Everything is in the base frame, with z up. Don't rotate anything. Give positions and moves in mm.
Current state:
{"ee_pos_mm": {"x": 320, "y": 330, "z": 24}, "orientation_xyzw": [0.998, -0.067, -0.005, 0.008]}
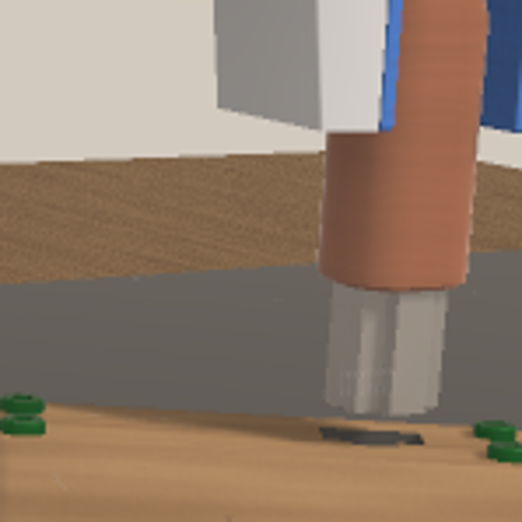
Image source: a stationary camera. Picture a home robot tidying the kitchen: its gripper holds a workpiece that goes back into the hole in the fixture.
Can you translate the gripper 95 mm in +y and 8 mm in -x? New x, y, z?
{"x": 312, "y": 425, "z": 24}
